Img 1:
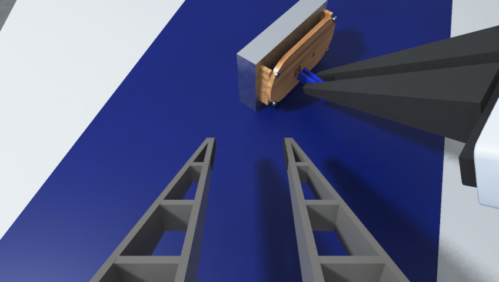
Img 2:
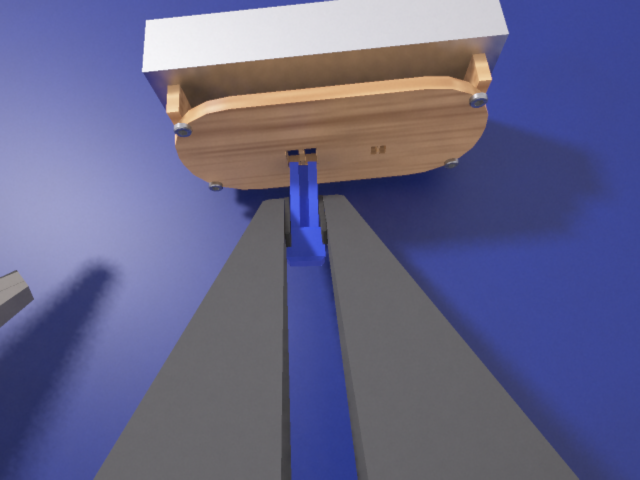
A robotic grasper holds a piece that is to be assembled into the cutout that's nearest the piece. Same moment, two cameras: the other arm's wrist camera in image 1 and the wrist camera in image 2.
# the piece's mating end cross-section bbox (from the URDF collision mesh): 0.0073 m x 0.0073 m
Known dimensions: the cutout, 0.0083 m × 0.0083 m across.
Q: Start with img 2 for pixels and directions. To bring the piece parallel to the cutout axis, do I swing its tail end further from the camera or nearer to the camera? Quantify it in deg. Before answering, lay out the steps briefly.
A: If it were straight, the piece would be seen about 60° from end-on
It's seen about 68° from end-on
Its tail end leans 68 - 60 = 8° further from the camera, so its leading end points nearer to the camera
So: Nearer, 8°
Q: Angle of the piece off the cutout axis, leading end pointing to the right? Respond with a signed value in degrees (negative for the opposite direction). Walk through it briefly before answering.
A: Leading end at [303, 166]
20 mm back along its center line: [305, 236]
If it were straight, that would be at [308, 232]
The difference has a component of 3.5 px to the left
At about 3.75 px/mm, that's 3.5 / 3.75 = 0.9 mm
Its tail end leans asin(0.9 / 20) = 3° that way, so its leading end points to the right
So: 3
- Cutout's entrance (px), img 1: [297, 71]
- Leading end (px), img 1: [300, 73]
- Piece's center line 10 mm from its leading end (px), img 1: [311, 80]
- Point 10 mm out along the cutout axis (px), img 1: [308, 77]
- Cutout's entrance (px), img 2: [302, 157]
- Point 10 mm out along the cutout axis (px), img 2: [304, 189]
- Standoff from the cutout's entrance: 2.7 mm
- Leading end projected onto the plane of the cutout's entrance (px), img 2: [302, 158]
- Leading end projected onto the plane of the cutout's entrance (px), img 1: [297, 71]
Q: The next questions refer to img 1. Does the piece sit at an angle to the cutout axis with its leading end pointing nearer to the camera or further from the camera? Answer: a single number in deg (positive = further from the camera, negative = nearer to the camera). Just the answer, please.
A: -4
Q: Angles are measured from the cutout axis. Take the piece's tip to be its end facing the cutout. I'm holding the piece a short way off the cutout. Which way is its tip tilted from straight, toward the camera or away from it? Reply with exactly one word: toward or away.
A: toward
